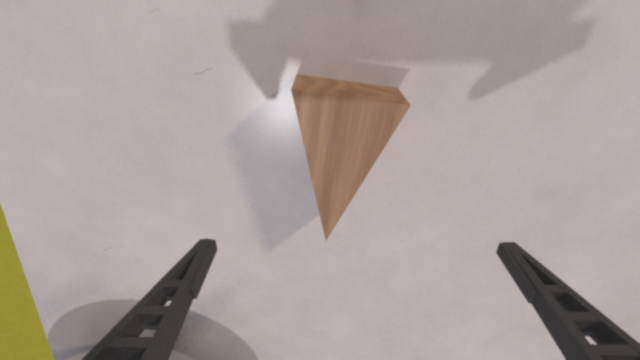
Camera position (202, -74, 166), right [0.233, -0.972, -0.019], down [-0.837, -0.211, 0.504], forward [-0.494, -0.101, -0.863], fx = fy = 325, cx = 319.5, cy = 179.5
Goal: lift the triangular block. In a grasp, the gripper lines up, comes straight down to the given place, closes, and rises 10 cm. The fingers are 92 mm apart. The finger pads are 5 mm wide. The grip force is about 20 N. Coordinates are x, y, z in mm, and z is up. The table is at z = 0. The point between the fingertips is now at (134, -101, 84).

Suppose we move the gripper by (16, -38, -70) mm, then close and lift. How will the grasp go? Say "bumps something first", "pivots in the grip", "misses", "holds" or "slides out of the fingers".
bumps something first

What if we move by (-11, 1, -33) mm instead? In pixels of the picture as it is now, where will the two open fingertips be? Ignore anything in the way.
(235, 211) and (448, 213)
